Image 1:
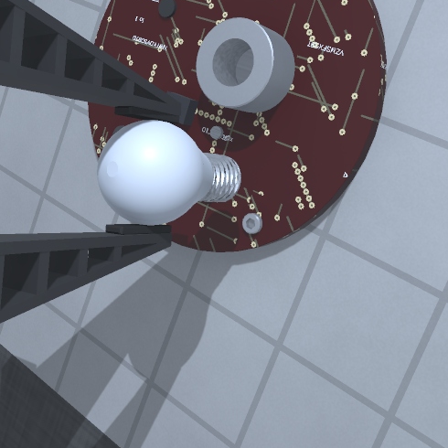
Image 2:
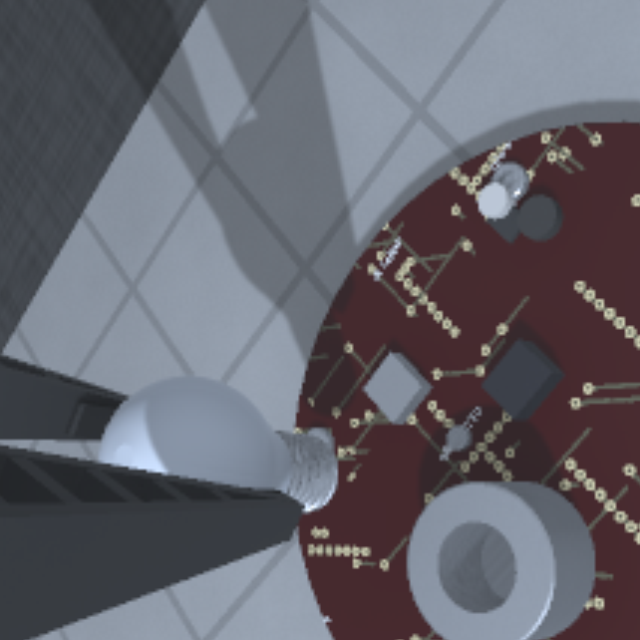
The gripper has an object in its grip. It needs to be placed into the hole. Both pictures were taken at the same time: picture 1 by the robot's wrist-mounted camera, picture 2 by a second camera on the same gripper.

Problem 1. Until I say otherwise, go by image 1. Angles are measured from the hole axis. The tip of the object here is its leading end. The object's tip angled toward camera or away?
toward

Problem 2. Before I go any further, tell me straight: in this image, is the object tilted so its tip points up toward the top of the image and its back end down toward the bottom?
No

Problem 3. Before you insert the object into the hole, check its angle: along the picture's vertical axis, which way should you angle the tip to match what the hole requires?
Up

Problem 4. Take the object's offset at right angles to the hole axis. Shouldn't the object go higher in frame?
Yes

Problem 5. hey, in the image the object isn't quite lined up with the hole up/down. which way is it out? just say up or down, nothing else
down

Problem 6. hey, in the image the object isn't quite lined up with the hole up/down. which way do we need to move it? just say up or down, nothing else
up
